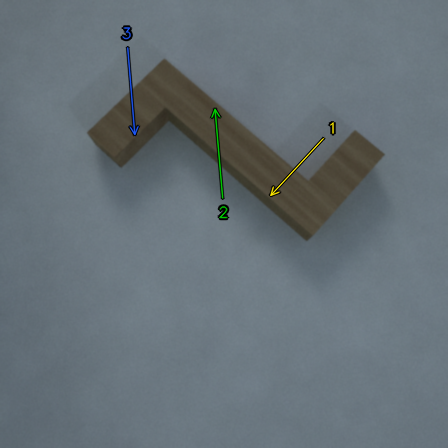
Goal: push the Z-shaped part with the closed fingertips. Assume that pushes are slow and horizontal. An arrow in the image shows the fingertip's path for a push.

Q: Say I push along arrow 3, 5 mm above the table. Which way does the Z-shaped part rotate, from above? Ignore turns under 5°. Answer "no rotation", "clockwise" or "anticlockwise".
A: anticlockwise
